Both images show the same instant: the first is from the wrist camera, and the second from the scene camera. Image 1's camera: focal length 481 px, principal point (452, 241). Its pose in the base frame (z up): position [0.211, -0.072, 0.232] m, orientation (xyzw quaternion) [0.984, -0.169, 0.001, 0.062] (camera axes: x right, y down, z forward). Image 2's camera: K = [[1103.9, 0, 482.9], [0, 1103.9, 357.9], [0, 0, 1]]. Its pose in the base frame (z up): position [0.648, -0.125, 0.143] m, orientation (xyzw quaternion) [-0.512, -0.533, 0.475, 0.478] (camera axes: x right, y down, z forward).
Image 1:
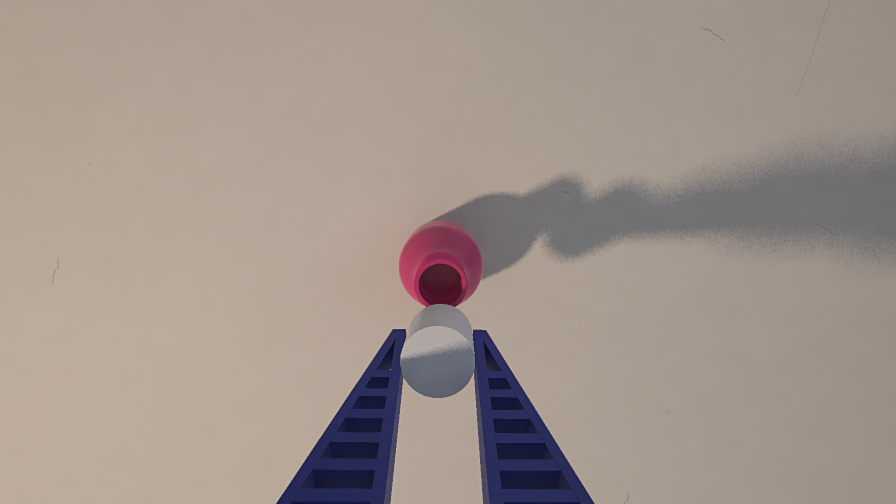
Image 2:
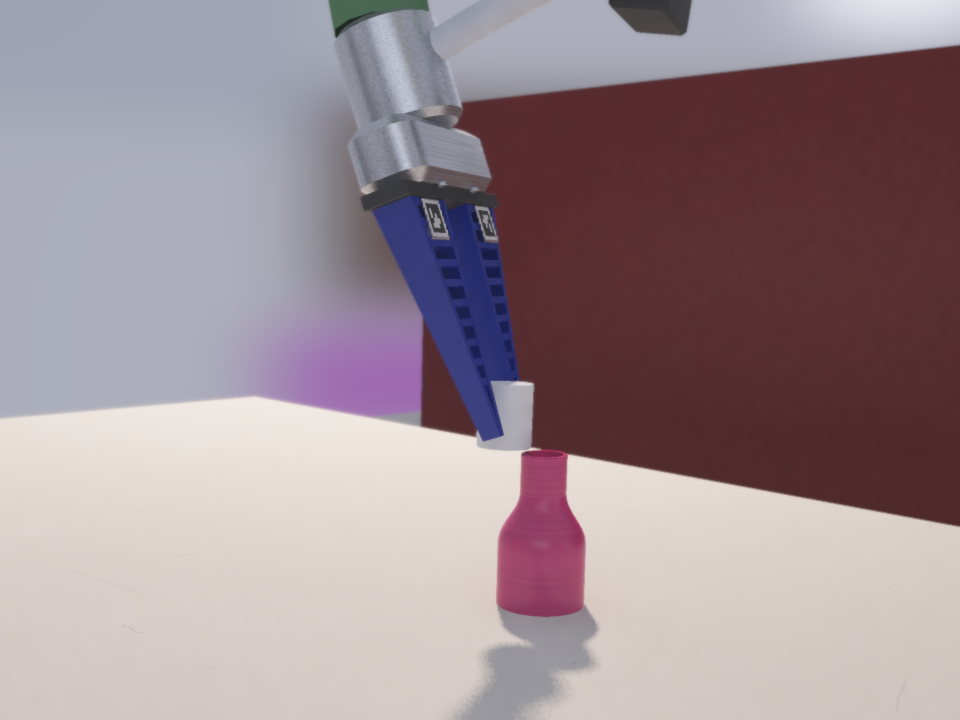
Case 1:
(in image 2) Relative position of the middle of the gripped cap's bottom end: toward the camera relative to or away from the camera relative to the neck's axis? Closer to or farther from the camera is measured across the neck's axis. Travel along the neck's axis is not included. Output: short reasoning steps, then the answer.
Image 2: leading end at (503, 447), neck at (544, 453)
Image 1: leading end at (440, 334), neck at (440, 285)
Let g be the gap along the axis, d the offset away from image 2's camera, and s the offset to the right in image 2
s ≈ -16.9 mm
In image 2 it looks 2.3 mm out along the axis: 0.98 g + 0.18 d = 2.3
In image 1 it looks 0.3 mm across the axis (right is positive): -0.95 d - 0.33 s = 0.3
Solving: g = 1.3 mm, d = 5.6 mm
=> away
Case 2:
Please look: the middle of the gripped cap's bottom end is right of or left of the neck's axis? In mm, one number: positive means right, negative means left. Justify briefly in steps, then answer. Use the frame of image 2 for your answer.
Leading end at (503, 447), neck at (544, 453)
Gap along the axis ≈ 1.4 mm
Pushed straight on, it lands at (503, 450)
Its miss has a component of 40.8 px left
Scale that way ≈ 2.41 px/mm
Offset = 40.8 / 2.41 = 16.9 mm
=> -16.9
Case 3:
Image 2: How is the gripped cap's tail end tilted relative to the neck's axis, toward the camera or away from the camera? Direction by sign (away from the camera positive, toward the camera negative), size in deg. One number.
+2
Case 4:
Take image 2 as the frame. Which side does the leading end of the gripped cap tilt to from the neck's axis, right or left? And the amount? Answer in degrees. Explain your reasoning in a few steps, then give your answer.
Leading end at (503, 447)
20 mm back along its center line: (505, 399)
If it were straight, that would be at (504, 399)
The difference has a component of 0.5 px right
At about 2.4 px/mm, that's 0.5 / 2.4 = 0.2 mm
Its tail end leans asin(0.2 / 20) = 1° that way, so its leading end points left
=> left, 1°
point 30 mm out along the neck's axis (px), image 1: (440, 306)
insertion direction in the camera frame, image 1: [-0.02, -0.12, 0.99]
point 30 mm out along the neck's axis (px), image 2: (546, 381)
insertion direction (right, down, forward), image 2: [-0.02, 1.00, 0.09]
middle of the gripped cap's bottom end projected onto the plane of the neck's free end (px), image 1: (440, 333)
